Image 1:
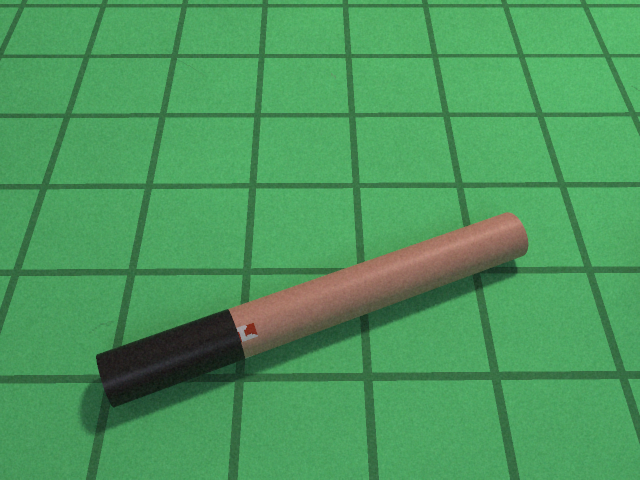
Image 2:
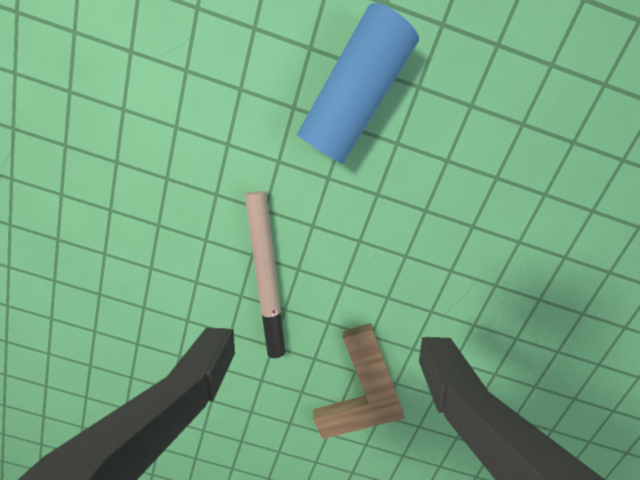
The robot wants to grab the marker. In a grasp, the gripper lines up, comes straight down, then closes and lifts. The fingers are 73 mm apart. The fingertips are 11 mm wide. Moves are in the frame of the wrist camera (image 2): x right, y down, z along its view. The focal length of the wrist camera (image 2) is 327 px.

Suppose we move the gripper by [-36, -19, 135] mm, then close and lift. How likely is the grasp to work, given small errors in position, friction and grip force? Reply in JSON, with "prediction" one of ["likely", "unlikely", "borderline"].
{"prediction": "likely"}

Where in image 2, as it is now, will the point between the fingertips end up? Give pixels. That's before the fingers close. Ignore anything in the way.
[278, 268]

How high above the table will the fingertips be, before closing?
6 mm
